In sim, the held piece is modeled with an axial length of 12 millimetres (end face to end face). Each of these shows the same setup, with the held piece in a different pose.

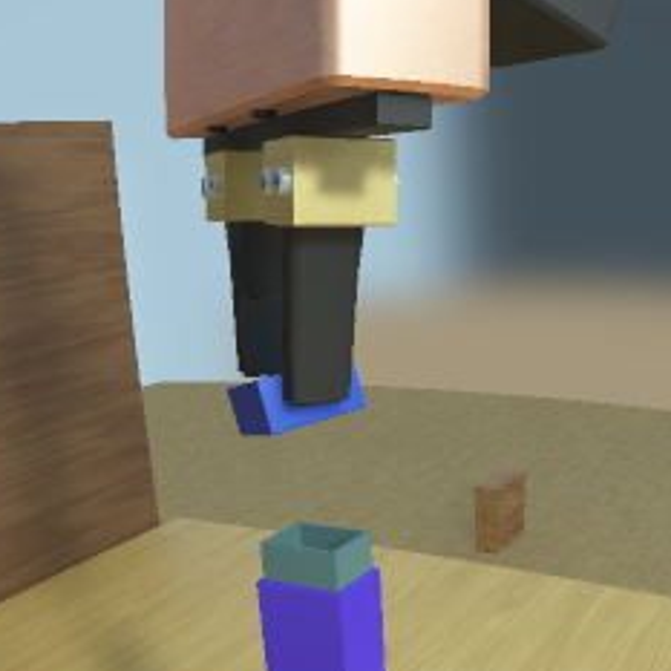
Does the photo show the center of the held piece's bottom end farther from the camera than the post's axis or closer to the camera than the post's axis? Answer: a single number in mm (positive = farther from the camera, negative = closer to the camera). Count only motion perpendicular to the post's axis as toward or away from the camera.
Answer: -4.5

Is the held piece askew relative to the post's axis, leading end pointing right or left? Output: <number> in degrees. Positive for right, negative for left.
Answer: 11

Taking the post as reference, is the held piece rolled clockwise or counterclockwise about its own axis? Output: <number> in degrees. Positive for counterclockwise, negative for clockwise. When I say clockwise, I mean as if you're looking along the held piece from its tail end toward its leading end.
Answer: -36

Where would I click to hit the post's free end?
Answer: [315, 536]

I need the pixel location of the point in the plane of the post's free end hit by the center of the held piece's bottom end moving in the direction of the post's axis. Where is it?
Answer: [310, 543]

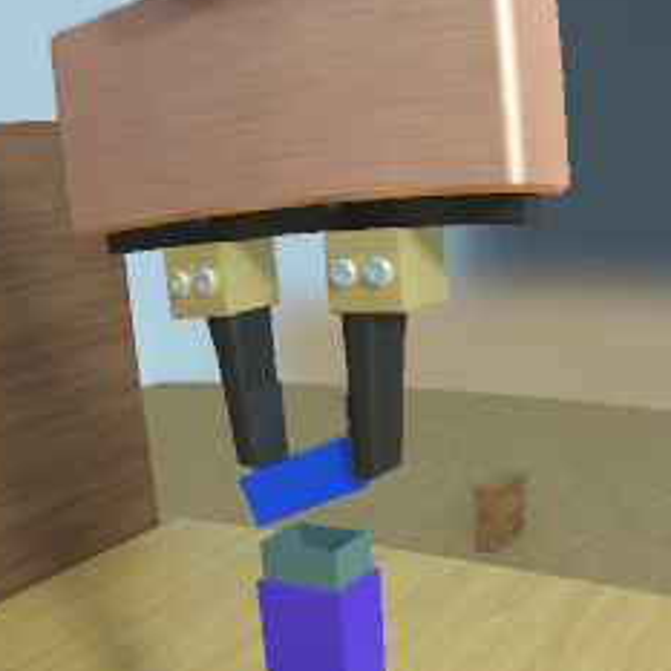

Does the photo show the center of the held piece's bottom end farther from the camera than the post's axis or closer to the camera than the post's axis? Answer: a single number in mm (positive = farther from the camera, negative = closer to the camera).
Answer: -0.6

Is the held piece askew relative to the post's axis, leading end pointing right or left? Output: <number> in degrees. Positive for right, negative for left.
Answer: 18

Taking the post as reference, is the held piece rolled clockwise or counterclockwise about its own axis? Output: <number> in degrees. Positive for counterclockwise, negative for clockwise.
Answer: 23

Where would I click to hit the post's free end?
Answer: [315, 536]

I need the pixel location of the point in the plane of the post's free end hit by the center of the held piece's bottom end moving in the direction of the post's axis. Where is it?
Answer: [323, 536]

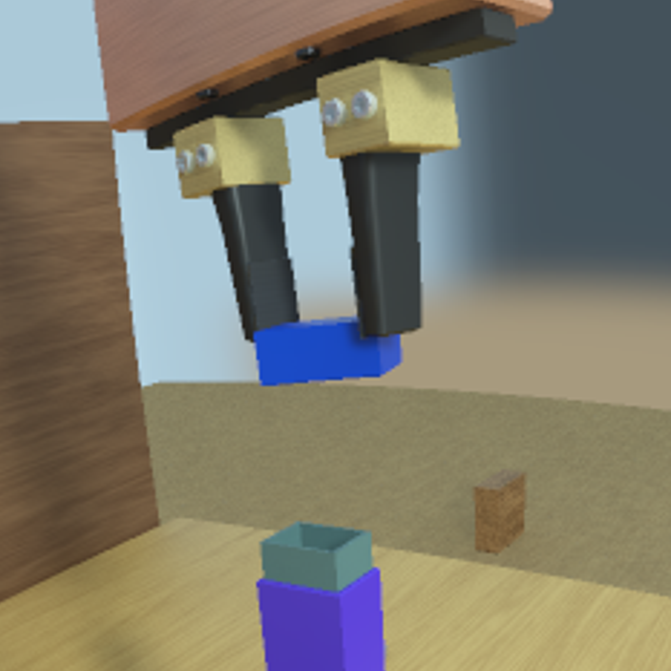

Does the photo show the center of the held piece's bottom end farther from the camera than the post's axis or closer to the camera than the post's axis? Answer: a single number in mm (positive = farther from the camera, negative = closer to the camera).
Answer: -4.7

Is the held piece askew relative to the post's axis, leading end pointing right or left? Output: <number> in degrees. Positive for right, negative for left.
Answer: 3

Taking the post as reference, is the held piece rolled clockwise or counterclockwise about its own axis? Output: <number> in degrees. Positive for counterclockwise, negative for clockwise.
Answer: 17

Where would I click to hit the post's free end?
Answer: [315, 536]

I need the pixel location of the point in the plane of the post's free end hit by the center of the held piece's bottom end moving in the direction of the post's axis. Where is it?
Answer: [345, 541]

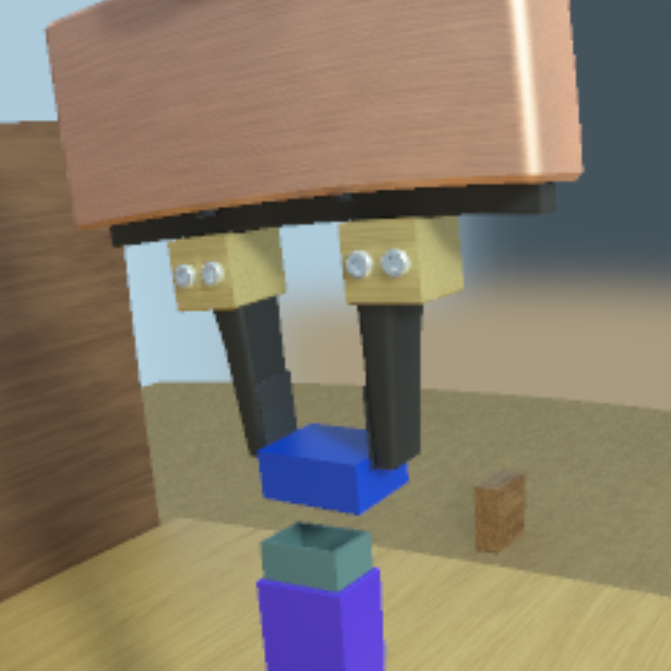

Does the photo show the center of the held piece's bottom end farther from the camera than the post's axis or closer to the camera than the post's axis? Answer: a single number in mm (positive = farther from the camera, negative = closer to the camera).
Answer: -0.8

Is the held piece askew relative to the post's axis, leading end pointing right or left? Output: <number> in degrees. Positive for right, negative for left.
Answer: 1

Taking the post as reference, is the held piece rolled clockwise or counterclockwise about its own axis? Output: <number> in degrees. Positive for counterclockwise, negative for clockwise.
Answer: -2

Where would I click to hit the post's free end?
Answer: [315, 536]

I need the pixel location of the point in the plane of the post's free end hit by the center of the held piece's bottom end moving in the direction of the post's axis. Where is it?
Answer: [339, 535]

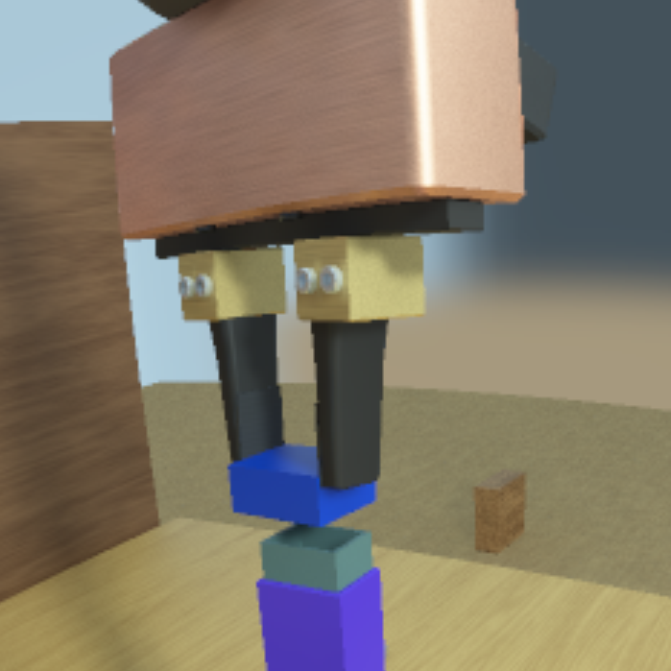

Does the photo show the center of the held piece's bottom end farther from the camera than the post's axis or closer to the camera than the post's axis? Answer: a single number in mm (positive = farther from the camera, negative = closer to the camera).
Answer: 2.0

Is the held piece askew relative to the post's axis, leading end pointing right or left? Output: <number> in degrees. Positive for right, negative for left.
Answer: 0

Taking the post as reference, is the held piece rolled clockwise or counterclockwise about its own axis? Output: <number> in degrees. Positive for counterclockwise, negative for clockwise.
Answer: -5

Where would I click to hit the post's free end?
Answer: [315, 536]

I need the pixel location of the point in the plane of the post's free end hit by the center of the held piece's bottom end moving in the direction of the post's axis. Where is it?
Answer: [306, 534]

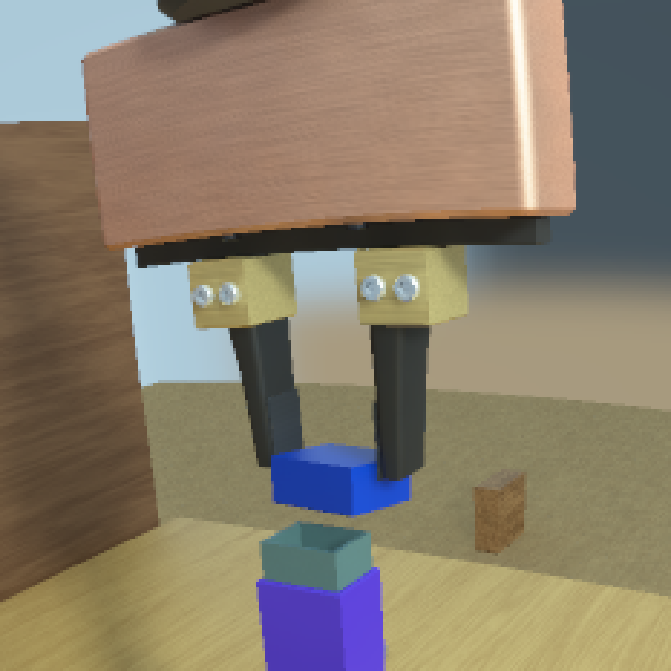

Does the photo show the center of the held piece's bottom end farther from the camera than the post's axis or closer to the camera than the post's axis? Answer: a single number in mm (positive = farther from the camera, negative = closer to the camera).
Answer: 11.0

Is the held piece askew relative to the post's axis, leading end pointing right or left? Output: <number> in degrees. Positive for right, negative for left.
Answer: -2

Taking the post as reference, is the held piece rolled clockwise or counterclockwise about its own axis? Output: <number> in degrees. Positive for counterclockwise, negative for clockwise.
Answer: -10

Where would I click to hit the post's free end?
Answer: [315, 536]

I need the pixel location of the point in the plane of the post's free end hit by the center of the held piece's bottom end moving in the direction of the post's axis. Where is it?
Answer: [342, 520]

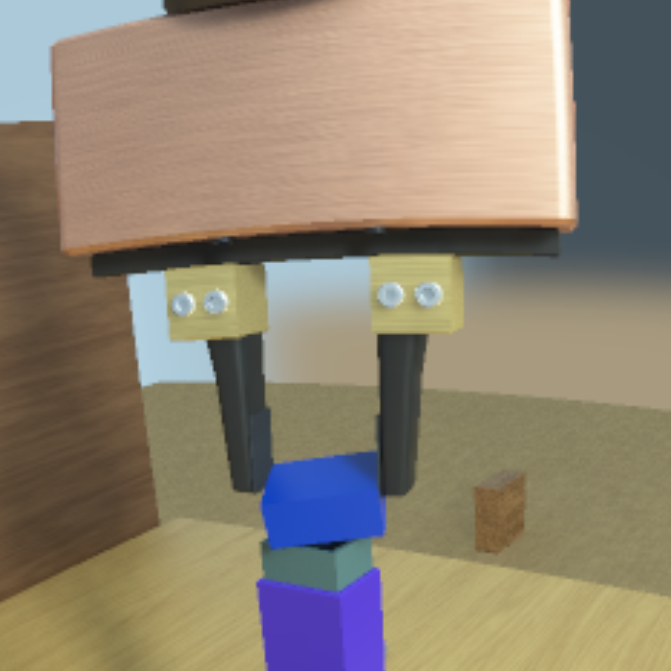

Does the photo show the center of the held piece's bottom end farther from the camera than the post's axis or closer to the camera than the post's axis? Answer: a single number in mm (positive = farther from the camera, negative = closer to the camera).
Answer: 1.4

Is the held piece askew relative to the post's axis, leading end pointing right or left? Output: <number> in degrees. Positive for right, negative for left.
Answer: 7

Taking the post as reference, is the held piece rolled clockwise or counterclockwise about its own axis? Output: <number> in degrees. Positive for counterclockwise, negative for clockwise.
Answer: 27

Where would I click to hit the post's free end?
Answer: [315, 536]

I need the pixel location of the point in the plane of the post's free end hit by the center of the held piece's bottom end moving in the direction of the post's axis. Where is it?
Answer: [331, 533]

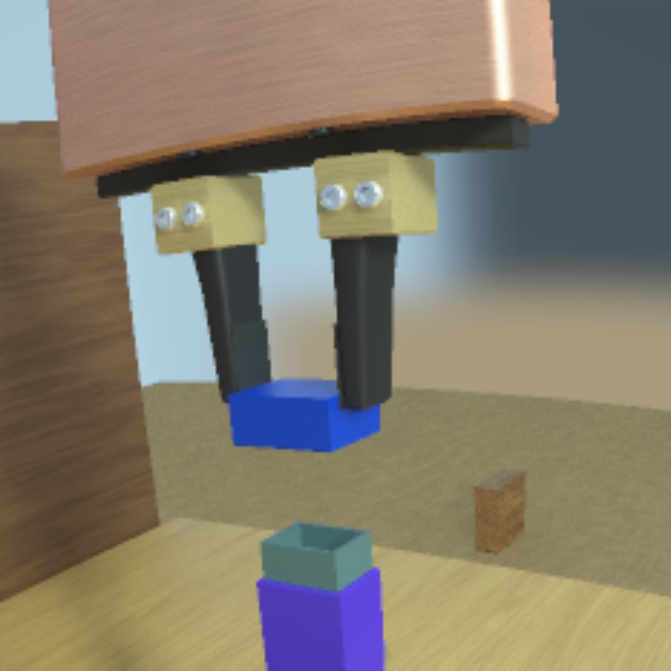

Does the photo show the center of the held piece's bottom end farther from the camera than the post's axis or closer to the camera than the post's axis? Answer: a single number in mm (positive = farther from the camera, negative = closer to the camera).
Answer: 0.0

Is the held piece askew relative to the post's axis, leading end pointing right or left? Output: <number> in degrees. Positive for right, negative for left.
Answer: 0

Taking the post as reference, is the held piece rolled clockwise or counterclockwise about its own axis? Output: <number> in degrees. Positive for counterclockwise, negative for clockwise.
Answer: 0

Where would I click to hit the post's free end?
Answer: [315, 536]

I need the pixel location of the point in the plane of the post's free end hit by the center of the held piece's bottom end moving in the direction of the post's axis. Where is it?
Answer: [315, 536]
